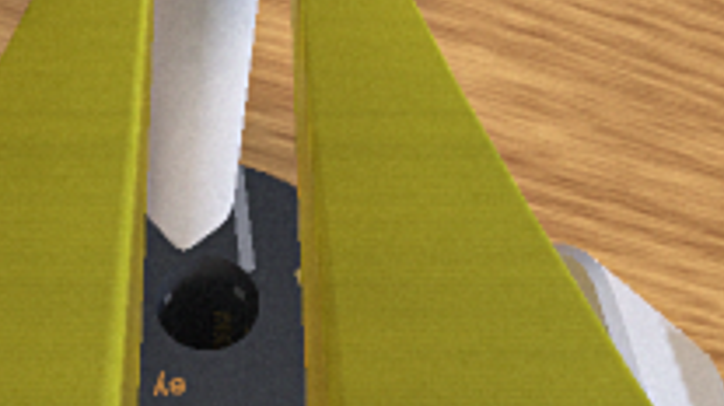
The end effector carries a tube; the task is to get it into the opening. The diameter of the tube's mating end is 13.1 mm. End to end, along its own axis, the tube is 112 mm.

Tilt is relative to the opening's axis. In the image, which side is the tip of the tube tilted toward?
Left
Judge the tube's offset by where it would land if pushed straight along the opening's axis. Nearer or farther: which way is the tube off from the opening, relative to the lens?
Farther
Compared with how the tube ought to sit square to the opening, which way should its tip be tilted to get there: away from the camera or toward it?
Toward it
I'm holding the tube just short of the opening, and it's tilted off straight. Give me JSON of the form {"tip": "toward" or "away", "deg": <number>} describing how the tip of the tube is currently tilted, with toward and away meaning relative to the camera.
{"tip": "away", "deg": 5.0}
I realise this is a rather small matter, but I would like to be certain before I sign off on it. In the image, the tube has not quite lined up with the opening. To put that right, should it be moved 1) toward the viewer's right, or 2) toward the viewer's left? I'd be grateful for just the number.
1
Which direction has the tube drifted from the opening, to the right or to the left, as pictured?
It has drifted to the left.
